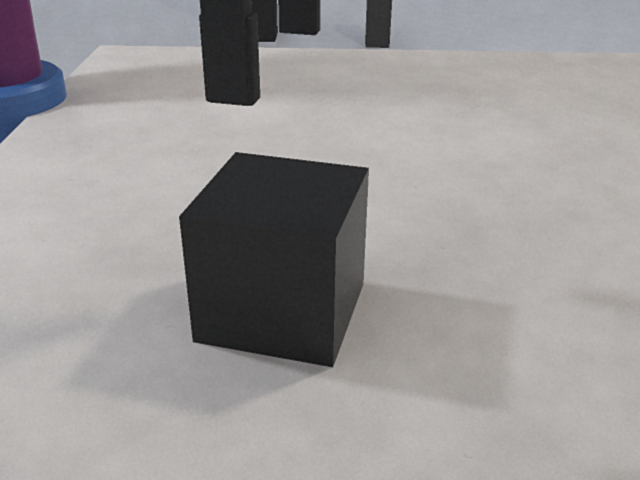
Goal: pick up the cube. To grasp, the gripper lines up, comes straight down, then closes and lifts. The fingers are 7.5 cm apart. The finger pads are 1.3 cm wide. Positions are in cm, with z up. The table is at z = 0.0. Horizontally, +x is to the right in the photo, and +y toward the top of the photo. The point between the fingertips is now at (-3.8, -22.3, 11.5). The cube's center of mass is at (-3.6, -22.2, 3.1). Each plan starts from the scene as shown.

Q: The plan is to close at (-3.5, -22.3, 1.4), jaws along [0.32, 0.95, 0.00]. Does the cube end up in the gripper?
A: Yes

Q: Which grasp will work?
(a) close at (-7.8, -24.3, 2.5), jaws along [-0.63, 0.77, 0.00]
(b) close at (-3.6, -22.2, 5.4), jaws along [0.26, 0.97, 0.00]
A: (b)

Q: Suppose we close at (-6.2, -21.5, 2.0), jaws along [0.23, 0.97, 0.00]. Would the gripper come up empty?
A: No.

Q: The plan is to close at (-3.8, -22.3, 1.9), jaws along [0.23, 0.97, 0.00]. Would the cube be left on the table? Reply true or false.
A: false

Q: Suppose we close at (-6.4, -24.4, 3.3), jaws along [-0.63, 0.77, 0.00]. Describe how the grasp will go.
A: It slips out as the fingers close.

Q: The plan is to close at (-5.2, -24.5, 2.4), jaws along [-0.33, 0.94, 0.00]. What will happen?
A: A finger hits the cube on the way in.

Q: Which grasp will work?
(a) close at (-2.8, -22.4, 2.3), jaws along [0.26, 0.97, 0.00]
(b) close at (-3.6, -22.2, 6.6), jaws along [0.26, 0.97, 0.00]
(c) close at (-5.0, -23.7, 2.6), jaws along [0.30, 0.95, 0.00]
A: (a)

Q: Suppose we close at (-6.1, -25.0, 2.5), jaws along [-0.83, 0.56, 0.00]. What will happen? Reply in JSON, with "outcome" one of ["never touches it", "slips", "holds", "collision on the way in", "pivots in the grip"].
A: {"outcome": "slips"}

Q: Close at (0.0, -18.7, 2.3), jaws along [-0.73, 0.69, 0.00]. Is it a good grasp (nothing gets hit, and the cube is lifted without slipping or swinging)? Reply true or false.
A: false
